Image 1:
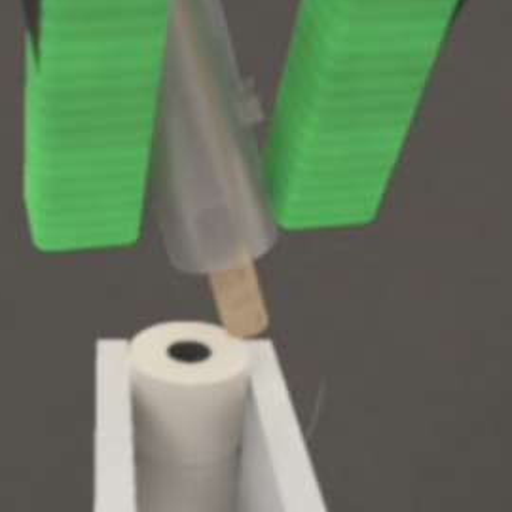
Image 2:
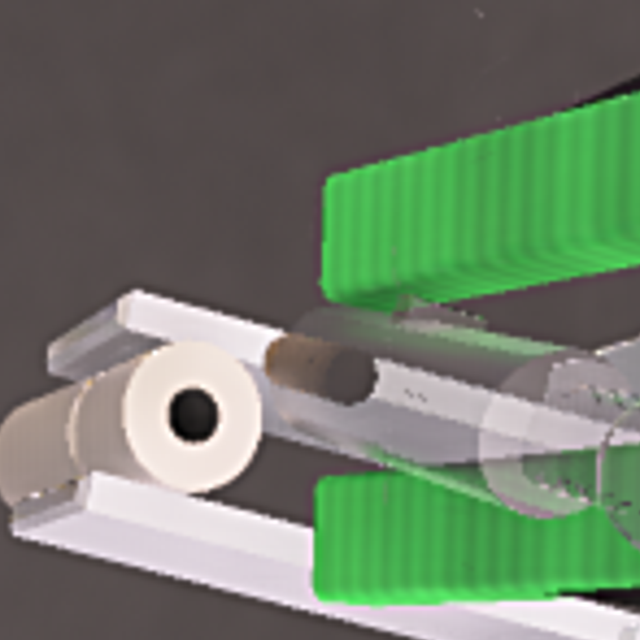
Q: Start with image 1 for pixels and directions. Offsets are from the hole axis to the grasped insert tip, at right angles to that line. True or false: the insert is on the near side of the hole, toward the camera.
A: True
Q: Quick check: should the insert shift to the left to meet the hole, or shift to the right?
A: It should shift to the left.
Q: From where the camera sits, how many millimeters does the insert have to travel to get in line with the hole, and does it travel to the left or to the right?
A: 5.4 mm, to the left
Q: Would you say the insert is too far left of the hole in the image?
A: No
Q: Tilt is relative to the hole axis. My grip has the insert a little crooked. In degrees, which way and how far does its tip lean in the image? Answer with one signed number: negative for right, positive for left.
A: -17.7°
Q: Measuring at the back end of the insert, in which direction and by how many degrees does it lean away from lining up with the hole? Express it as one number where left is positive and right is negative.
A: +17.7°
